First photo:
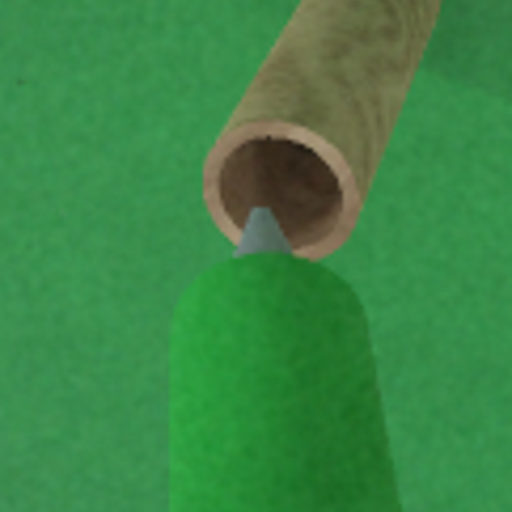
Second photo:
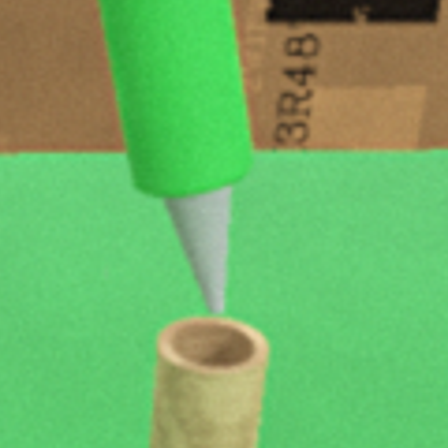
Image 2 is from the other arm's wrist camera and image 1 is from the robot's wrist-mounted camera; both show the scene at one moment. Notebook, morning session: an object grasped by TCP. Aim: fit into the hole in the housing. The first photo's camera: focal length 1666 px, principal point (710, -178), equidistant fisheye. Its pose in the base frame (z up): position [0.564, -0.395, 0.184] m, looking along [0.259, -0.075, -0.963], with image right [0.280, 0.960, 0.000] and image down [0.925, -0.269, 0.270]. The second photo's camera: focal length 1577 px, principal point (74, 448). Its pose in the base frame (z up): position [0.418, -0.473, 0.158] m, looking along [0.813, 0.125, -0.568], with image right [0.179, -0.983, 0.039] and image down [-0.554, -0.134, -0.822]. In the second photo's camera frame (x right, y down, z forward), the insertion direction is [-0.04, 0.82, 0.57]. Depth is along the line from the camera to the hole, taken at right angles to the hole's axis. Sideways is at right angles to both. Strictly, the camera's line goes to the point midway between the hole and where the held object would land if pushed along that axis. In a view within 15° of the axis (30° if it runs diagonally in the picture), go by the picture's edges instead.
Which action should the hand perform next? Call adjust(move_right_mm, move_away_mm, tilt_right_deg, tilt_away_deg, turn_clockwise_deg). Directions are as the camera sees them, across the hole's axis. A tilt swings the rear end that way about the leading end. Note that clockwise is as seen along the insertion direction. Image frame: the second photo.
adjust(0.0, 1.0, 14, -7, 0)
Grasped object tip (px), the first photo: (261, 215)
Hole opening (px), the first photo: (280, 193)
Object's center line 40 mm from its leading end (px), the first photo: (279, 456)
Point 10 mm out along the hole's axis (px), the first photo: (257, 240)
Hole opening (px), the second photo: (212, 344)
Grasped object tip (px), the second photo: (216, 311)
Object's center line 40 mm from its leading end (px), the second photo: (172, 52)
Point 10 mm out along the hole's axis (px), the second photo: (218, 288)
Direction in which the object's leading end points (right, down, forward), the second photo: [0.19, 0.88, 0.44]
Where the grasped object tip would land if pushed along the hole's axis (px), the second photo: (212, 347)
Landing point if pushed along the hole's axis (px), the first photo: (276, 186)
